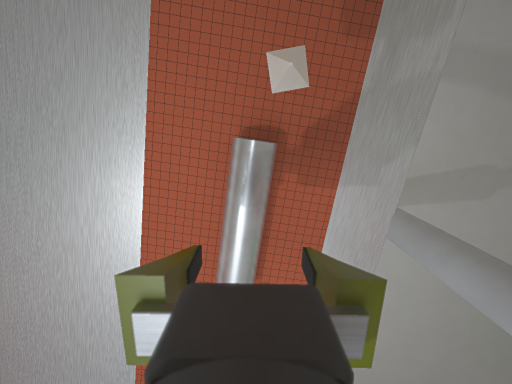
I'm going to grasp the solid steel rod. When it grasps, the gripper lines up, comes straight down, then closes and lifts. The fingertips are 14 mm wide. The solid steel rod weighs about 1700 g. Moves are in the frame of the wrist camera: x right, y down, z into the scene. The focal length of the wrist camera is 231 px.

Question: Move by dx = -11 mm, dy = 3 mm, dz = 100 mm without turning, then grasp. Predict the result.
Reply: It swings in the fingers, since they grip too far from its center of mass.

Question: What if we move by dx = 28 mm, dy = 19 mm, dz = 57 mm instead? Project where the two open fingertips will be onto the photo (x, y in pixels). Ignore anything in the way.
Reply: (248, 258) and (320, 259)

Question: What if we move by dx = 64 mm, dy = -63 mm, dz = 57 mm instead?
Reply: (289, 166) and (361, 168)

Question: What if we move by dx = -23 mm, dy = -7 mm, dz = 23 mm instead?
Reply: (178, 236) and (264, 237)

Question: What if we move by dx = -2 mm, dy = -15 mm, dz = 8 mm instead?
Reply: (201, 229) and (295, 231)
